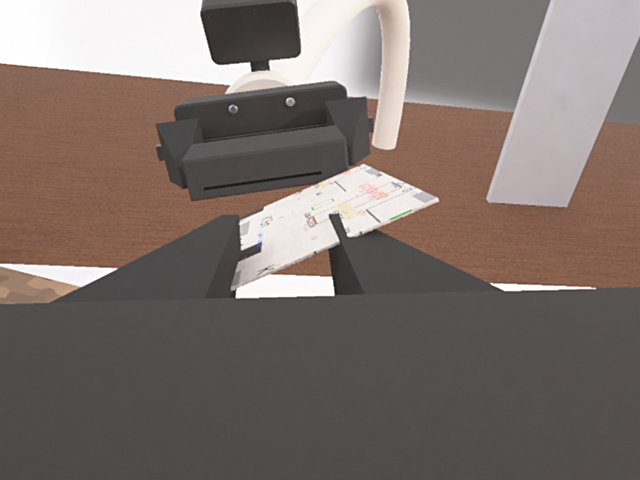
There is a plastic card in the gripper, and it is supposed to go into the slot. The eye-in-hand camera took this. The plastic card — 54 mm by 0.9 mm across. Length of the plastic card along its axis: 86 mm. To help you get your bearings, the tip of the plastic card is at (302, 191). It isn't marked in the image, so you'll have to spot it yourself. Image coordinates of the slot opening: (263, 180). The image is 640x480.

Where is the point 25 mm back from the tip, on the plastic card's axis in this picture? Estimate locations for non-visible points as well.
(307, 201)
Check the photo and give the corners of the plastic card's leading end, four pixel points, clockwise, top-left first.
(244, 215), (360, 165), (360, 167), (245, 217)
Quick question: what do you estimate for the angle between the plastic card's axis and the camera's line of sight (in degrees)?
9
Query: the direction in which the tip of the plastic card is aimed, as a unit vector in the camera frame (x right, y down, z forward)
[-0.11, -0.25, 0.96]
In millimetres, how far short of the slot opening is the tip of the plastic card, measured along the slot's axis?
26 mm
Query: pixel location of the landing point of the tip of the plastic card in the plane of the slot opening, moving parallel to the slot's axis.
(298, 174)
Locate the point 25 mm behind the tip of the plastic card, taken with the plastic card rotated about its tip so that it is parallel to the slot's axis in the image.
(308, 212)
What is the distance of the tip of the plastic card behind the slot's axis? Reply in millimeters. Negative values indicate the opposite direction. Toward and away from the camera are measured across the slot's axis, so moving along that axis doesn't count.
-1
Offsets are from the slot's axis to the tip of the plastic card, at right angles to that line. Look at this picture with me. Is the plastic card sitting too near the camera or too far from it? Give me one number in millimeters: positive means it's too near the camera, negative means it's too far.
+1 mm
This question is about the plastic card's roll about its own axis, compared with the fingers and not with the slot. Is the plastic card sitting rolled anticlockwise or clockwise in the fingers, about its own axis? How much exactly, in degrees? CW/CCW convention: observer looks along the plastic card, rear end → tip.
23 degrees anticlockwise
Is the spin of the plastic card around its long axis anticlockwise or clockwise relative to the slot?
Anticlockwise
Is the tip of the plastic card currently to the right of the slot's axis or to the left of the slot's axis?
Right
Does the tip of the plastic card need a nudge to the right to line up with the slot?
No
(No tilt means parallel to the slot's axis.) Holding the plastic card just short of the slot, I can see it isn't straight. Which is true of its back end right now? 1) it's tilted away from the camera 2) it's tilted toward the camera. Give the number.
2
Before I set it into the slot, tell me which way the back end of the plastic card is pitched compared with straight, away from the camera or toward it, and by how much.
Toward the camera by 9°
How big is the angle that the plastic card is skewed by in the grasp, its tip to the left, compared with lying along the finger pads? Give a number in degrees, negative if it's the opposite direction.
2
